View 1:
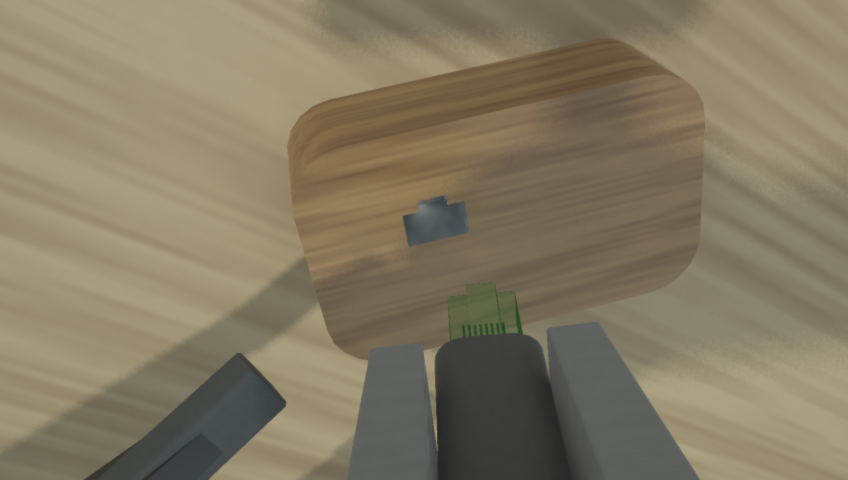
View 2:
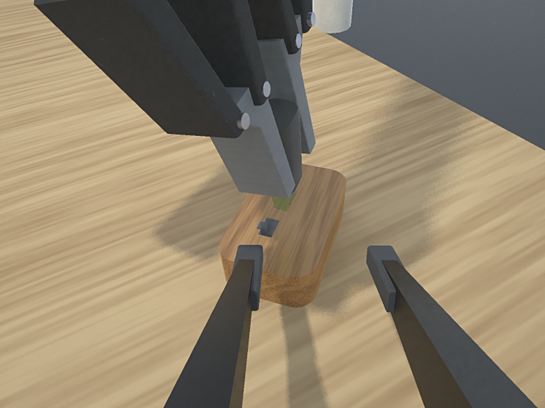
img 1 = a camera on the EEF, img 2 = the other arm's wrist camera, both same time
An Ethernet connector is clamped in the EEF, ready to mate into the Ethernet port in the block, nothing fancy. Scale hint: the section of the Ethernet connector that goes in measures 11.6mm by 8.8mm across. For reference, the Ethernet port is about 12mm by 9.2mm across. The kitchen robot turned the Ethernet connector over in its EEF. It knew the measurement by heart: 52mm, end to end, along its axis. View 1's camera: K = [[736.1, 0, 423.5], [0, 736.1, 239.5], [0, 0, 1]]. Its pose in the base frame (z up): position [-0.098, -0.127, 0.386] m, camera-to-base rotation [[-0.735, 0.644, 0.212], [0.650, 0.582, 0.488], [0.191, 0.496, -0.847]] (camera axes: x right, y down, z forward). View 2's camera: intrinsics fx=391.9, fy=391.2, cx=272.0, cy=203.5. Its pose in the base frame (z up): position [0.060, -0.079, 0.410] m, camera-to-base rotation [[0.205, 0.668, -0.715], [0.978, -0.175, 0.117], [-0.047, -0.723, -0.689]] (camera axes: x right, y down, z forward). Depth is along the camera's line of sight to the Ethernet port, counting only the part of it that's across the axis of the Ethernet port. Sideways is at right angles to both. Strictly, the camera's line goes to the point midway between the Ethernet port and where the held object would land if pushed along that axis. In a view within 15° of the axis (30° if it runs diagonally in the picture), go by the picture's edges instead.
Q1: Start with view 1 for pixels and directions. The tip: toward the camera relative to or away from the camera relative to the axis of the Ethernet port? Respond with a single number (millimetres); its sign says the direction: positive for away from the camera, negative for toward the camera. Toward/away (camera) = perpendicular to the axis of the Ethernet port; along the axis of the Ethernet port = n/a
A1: 8.5
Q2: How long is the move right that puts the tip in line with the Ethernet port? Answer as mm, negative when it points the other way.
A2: -1.5
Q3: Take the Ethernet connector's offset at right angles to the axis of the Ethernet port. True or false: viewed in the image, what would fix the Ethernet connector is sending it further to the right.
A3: False
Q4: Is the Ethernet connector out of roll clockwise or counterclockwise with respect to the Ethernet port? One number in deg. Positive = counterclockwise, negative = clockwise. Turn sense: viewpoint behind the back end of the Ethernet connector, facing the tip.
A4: -4
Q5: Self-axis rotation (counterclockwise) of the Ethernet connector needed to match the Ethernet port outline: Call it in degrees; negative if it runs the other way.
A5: 4
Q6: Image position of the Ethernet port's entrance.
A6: (436,224)
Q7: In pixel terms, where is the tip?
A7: (481,307)
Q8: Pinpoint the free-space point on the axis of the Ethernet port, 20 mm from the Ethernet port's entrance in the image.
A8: (461,281)
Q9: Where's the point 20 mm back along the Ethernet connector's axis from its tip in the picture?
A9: (492,390)
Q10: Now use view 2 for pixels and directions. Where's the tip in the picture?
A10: (285,200)
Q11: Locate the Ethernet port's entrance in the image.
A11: (269,227)
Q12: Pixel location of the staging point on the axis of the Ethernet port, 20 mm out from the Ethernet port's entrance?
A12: (266,197)
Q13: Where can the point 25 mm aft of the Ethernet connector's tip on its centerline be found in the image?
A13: (281,164)
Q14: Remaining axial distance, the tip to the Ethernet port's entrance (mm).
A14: 17.8 mm
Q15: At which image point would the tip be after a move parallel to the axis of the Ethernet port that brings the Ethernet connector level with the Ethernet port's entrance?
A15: (286,226)
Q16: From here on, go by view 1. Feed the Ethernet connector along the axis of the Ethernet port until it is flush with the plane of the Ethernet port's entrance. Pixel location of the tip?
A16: (458,255)
